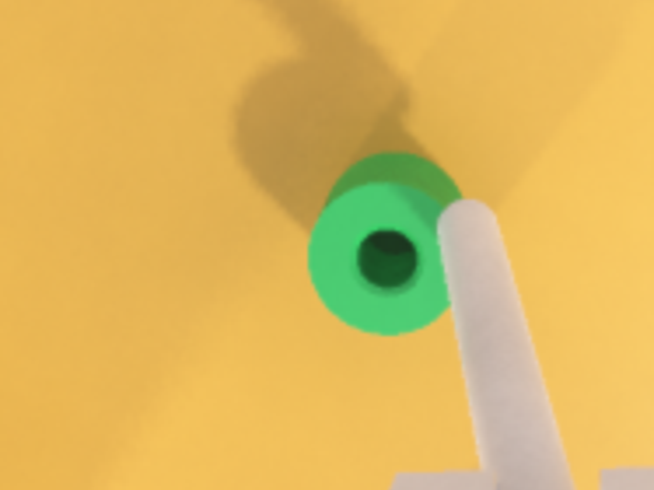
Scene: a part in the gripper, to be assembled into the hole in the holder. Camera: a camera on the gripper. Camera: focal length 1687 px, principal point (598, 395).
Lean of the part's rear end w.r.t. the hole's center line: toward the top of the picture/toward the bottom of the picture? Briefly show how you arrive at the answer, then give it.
Leading end at (467, 228)
50 mm back along its center line: (499, 362)
If it were straight, that would be at (458, 332)
The difference has a component of 31.6 px toward the bottom of the picture
At about 8.45 px/mm, that's 31.6 / 8.45 = 3.7 mm
Its rear end leans asin(3.7 / 50) = 4° that way, so its leading end points toward the top of the picture
Final answer: down
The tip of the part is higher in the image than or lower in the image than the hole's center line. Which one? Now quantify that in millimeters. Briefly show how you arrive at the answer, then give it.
Leading end at (467, 228), hole at (386, 260)
Gap along the axis ≈ 0.6 mm
Pushed straight in, it lands at (467, 227)
Its miss has a component of 32.1 px toward the top of the picture
Scale that way ≈ 6.91 px/mm
Offset = 32.1 / 6.91 = 4.6 mm
Final answer: higher, 4.6 mm
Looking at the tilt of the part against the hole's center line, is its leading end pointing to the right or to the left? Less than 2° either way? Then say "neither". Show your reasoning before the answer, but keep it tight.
Leading end at (467, 228)
50 mm back along its center line: (499, 362)
If it were straight, that would be at (458, 332)
The difference has a component of 39.8 px to the right
At about 8.86 px/mm, that's 39.8 / 8.86 = 4.5 mm
Its rear end leans asin(4.5 / 50) = 5° that way, so its leading end points to the left
Final answer: left
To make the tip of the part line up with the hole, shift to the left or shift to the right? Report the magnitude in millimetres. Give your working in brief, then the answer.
Leading end at (467, 228), hole at (386, 260)
Gap along the axis ≈ 0.6 mm
Pushed straight in, it lands at (467, 227)
Its miss has a component of 82.1 px to the right
Scale that way ≈ 7.11 px/mm
Offset = 82.1 / 7.11 = 11.5 mm
Final answer: left, 11.5 mm
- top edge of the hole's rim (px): (385, 230)
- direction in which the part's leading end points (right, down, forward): [-0.14, -0.39, 0.91]
